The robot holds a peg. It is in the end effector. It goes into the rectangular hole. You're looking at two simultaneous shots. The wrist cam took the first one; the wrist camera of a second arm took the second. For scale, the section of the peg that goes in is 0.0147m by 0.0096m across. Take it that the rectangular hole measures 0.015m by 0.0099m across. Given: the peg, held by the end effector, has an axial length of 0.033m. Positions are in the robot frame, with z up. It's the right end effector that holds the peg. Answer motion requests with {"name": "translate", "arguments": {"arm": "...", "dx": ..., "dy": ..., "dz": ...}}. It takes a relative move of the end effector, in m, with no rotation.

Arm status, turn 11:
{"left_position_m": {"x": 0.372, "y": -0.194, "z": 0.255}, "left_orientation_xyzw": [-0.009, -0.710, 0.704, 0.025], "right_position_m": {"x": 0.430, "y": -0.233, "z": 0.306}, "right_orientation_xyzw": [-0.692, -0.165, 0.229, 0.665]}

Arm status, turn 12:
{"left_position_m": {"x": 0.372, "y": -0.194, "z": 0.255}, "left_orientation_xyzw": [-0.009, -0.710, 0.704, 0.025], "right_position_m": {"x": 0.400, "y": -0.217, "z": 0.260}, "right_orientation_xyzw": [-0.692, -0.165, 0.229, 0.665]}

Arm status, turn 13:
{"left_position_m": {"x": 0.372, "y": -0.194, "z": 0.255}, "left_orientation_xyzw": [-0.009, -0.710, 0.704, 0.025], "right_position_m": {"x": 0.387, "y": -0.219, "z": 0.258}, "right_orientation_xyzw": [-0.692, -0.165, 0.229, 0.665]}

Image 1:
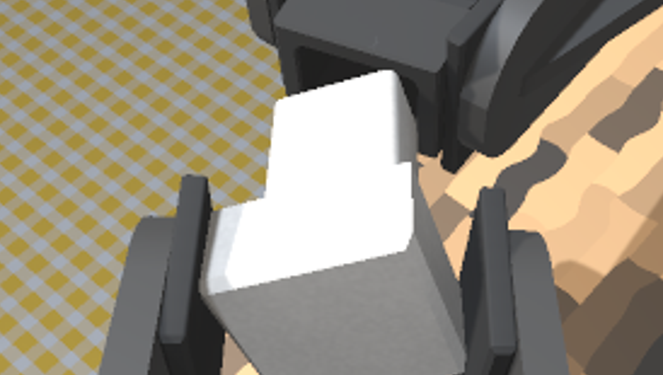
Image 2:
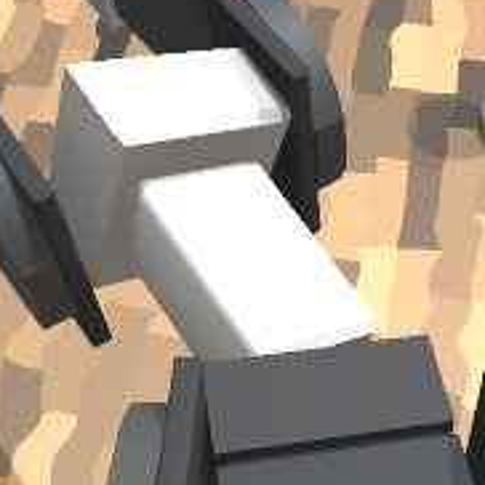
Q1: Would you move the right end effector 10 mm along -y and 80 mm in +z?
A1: {"name": "translate", "arguments": {"arm": "right", "dx": 0.000, "dy": -0.010, "dz": 0.080}}

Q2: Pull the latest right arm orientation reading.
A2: [-0.692, -0.165, 0.229, 0.665]
